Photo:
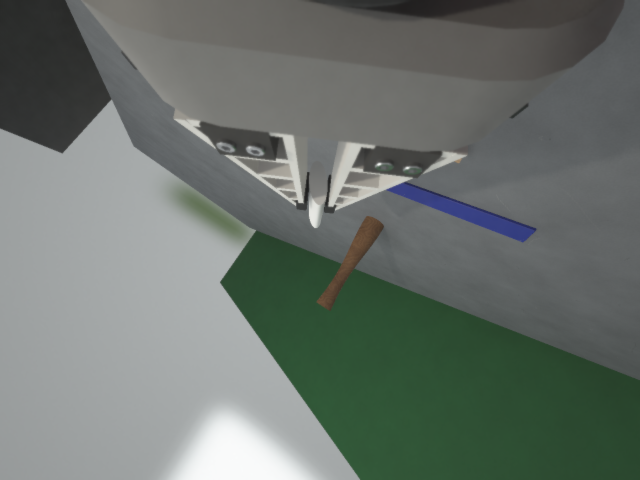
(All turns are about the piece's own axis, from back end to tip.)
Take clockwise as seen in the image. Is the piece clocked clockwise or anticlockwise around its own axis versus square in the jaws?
anticlockwise
